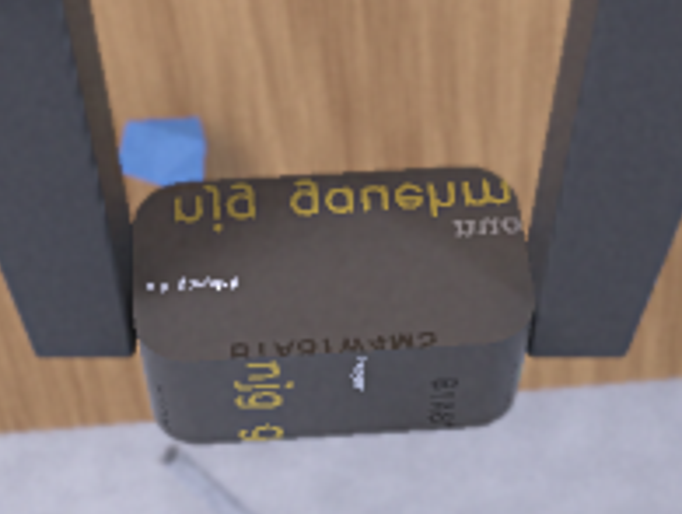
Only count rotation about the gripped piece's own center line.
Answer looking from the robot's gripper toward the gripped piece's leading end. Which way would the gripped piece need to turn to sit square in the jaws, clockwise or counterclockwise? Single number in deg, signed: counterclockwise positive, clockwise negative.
-4

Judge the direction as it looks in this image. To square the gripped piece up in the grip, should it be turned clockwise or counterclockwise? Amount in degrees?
Clockwise, 4°
